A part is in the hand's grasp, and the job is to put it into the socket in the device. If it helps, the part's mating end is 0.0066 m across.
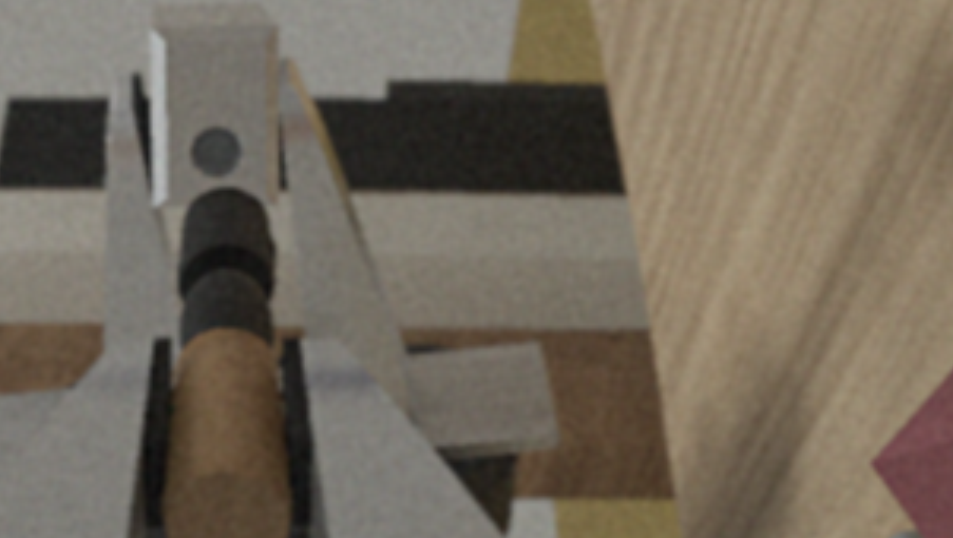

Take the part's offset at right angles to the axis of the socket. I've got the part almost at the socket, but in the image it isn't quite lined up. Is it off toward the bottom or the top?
bottom
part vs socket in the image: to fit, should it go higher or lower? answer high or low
high
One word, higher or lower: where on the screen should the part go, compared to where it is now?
higher
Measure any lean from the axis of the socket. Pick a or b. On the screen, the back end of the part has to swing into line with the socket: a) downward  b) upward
b
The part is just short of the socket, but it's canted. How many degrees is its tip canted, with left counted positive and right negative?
-2.4°
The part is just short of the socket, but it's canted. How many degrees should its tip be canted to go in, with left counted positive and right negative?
+2.4°
